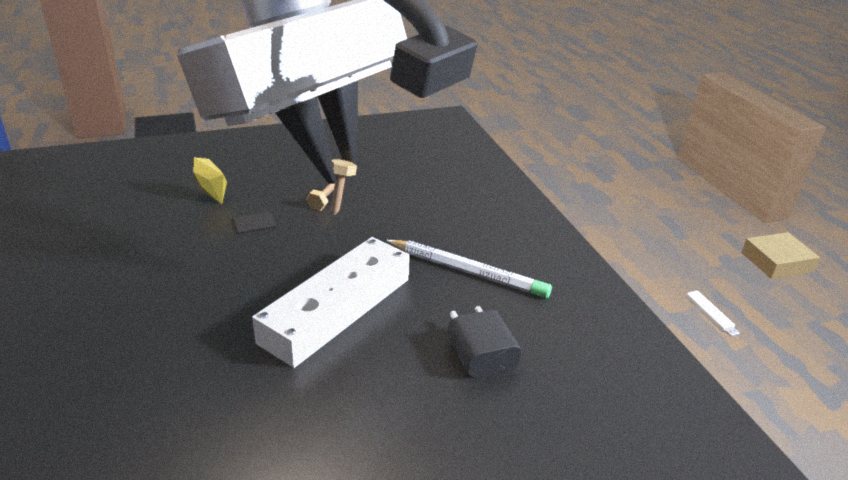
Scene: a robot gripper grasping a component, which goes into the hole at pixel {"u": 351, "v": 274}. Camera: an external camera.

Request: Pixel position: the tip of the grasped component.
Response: (334, 213)

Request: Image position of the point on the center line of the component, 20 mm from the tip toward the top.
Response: (339, 186)

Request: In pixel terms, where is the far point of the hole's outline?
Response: (350, 271)

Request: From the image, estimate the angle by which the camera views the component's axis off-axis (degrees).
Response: 74.0

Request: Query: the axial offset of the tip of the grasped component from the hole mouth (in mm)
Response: 44.8

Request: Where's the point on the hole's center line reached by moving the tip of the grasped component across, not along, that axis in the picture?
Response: (350, 222)

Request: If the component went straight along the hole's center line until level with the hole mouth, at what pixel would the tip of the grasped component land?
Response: (335, 265)

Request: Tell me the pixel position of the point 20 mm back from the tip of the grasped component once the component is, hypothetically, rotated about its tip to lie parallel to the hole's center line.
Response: (333, 189)

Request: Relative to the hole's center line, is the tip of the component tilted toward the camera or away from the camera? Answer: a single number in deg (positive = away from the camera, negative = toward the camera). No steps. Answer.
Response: -16.2

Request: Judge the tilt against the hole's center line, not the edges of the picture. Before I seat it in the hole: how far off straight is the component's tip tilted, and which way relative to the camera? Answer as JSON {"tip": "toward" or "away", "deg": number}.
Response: {"tip": "toward", "deg": 16.2}

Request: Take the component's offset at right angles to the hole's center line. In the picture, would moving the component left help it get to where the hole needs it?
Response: No

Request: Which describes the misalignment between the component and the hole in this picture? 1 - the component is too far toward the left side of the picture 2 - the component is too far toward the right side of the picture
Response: 1

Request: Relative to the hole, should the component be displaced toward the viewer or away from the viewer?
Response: Toward the viewer

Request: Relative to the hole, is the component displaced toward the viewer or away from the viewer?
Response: Away from the viewer

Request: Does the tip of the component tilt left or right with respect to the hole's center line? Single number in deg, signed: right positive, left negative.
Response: -11.3
